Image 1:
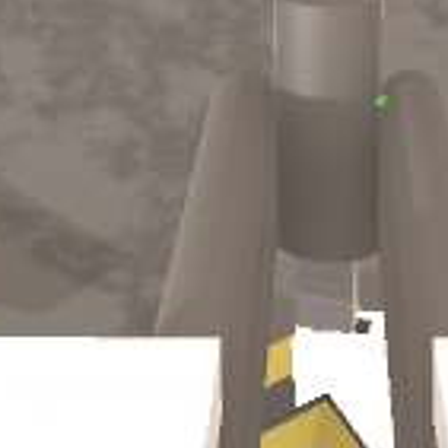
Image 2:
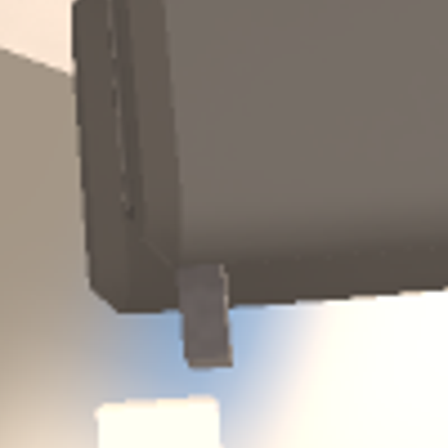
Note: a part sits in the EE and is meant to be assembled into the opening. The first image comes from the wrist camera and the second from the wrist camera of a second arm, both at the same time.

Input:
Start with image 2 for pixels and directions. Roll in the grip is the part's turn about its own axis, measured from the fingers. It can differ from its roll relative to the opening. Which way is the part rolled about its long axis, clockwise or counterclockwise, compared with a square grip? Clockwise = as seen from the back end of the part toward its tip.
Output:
Clockwise

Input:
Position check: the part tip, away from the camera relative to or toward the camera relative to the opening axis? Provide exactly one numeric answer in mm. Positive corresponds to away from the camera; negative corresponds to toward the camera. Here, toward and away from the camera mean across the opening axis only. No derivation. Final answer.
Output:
-0.9

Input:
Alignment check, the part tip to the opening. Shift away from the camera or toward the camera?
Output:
Away
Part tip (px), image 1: (327, 324)
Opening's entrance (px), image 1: (342, 324)
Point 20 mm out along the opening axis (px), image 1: (327, 156)
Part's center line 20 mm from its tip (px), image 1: (327, 151)
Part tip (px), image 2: (209, 363)
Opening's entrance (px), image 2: (156, 401)
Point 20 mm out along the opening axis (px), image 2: (134, 81)
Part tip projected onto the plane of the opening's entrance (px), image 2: (212, 396)
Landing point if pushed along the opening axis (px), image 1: (329, 341)

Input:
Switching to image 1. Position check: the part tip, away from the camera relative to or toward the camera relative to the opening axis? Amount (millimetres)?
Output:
Toward, 3.0 mm

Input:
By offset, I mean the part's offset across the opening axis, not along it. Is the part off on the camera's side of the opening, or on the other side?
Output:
the camera's side
